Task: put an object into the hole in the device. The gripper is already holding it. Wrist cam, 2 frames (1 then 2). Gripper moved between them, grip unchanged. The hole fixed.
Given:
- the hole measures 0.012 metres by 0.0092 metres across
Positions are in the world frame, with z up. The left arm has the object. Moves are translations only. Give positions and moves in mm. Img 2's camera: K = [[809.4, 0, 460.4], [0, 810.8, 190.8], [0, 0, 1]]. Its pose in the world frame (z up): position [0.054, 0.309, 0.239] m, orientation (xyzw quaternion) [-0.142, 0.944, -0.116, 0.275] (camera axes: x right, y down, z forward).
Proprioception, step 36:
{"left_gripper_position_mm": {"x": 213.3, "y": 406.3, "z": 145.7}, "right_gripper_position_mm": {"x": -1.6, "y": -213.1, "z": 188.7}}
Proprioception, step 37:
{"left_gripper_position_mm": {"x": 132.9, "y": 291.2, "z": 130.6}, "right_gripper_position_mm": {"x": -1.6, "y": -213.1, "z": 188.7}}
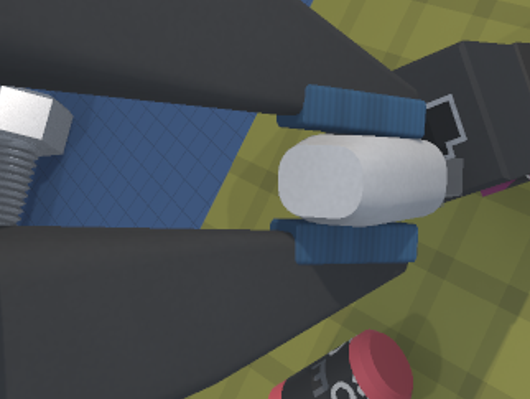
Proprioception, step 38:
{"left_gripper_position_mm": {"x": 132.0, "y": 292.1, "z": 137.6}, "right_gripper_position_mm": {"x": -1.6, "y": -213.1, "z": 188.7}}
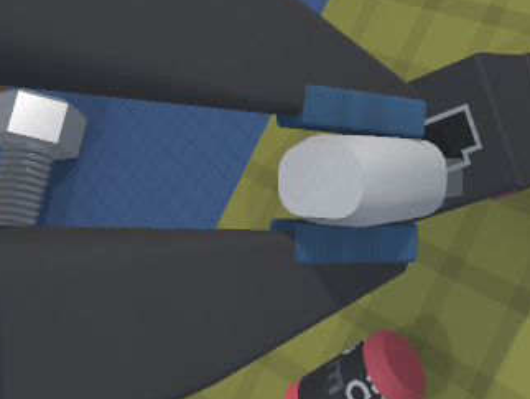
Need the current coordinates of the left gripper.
{"x": 132.0, "y": 292.1, "z": 137.6}

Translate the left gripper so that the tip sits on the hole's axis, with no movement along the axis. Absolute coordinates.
{"x": 134.7, "y": 286.9, "z": 140.5}
